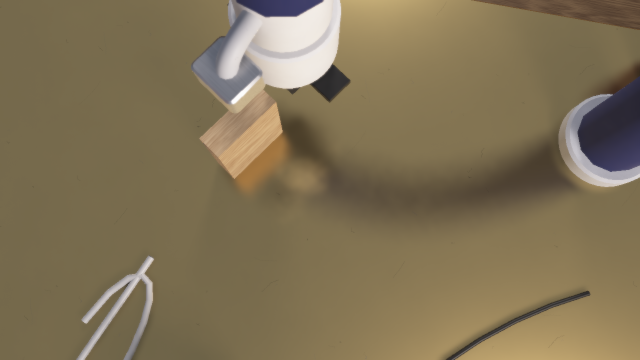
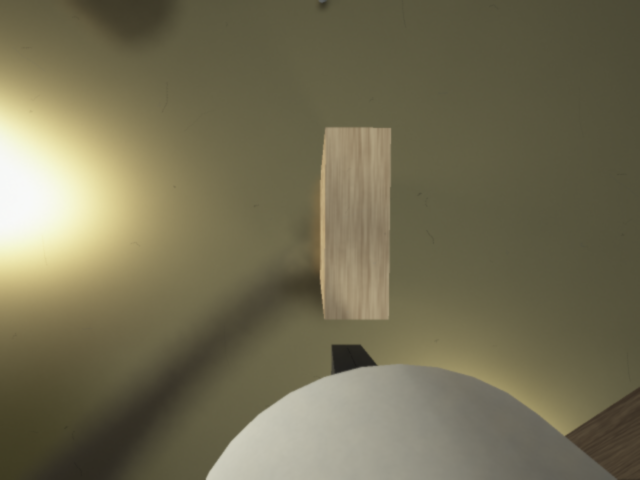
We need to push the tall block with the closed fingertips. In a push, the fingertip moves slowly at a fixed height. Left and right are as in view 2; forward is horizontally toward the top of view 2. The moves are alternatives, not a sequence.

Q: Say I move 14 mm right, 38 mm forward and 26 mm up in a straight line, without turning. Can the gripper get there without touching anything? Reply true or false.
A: false

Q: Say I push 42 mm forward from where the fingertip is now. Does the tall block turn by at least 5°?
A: No

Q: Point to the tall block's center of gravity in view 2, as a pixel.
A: (344, 226)

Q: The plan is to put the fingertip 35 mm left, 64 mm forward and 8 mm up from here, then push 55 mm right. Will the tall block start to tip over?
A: Yes

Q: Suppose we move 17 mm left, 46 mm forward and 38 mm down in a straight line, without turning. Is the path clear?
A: No.

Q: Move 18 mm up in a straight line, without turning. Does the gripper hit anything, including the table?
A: No
